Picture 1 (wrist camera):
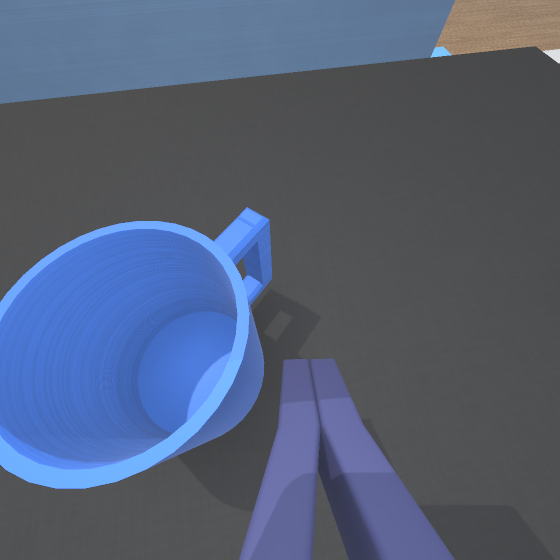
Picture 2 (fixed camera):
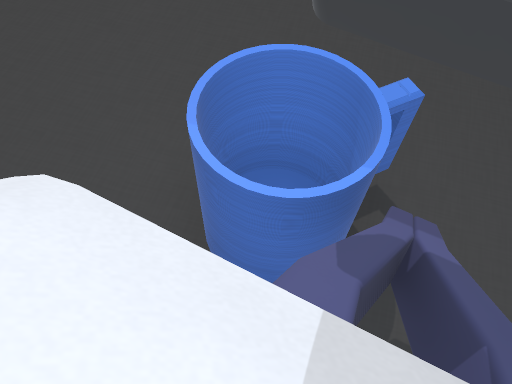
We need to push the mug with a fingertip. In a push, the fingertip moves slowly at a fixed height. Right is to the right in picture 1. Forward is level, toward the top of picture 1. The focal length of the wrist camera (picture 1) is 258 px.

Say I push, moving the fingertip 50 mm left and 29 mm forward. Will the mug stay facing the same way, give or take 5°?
No.

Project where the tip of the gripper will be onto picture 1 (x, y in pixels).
(181, 305)

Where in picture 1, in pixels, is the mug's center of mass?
(188, 345)

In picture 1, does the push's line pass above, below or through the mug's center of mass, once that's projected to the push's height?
Above it

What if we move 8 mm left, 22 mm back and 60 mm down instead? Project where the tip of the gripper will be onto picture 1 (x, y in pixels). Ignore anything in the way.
(283, 438)

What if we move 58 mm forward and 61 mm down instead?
(294, 298)

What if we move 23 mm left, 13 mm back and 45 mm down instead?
(254, 419)

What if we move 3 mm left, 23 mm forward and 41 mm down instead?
(292, 342)

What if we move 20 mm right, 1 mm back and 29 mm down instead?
(345, 391)
